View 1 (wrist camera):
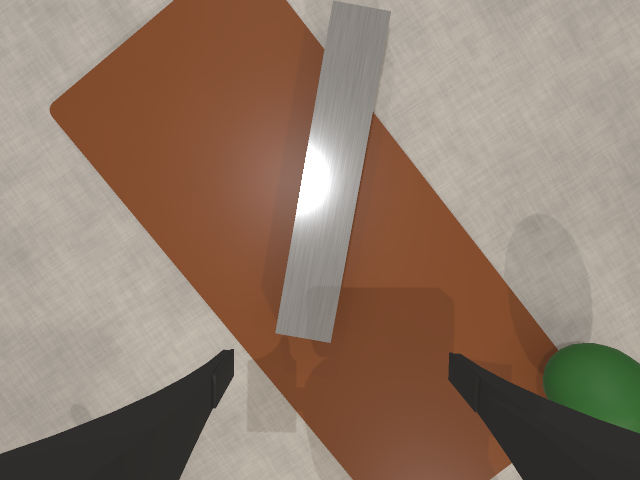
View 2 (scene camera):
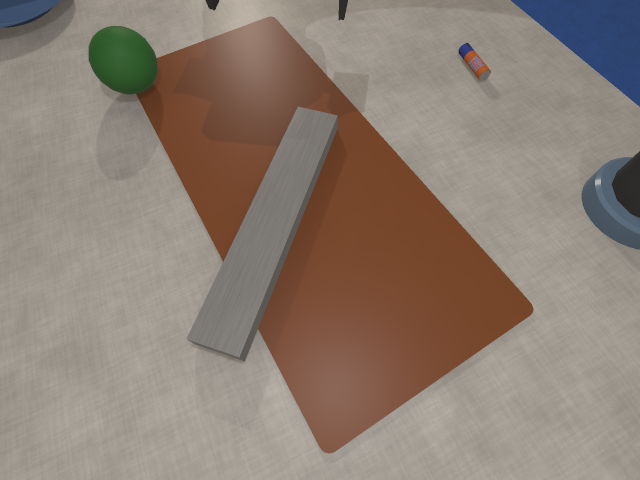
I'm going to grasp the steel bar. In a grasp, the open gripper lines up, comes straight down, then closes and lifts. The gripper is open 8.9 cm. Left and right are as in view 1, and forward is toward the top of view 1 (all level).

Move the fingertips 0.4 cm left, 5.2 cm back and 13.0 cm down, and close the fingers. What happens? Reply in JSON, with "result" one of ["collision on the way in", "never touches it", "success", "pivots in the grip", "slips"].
{"result": "never touches it"}

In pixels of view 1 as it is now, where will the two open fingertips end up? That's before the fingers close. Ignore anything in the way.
(271, 357) and (381, 359)

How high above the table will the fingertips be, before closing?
0.9 cm
